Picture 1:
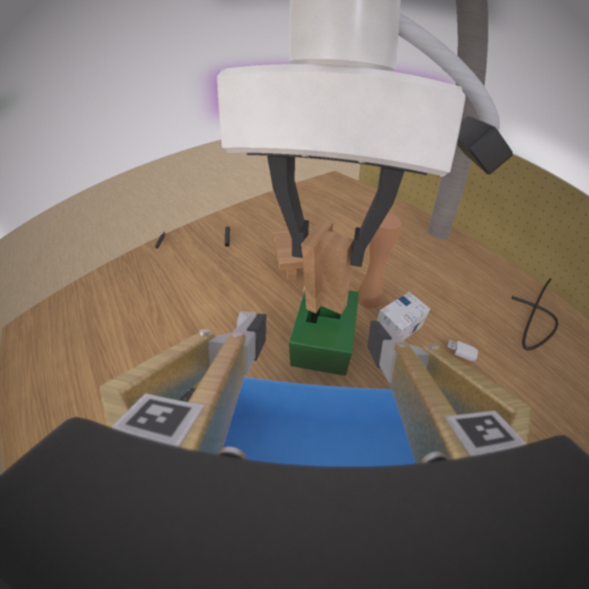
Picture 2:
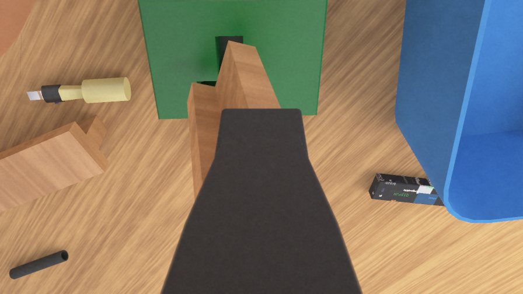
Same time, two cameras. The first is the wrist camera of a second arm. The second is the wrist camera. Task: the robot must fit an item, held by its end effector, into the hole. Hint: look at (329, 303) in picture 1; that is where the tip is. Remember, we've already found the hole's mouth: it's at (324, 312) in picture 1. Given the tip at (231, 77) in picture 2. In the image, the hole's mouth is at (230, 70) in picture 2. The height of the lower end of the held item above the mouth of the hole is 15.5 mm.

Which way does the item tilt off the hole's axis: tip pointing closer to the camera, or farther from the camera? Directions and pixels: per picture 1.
Farther
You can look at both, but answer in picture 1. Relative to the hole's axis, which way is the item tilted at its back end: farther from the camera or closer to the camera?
Closer
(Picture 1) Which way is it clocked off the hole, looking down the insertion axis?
Clockwise
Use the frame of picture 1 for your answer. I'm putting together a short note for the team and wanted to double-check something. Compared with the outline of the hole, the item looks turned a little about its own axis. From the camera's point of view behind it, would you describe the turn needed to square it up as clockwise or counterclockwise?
Counterclockwise
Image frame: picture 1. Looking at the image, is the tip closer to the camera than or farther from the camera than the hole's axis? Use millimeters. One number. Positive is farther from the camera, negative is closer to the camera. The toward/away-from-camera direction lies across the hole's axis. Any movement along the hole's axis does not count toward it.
-1.0
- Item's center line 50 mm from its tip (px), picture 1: (330, 269)
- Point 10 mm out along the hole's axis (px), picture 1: (325, 305)
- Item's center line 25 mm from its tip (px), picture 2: (239, 106)
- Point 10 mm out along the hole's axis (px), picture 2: (230, 79)
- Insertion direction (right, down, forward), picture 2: [-0.05, -0.59, 0.81]
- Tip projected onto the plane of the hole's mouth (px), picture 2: (231, 63)
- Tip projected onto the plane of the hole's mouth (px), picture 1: (328, 313)
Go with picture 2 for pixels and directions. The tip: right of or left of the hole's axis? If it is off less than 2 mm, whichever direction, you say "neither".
neither
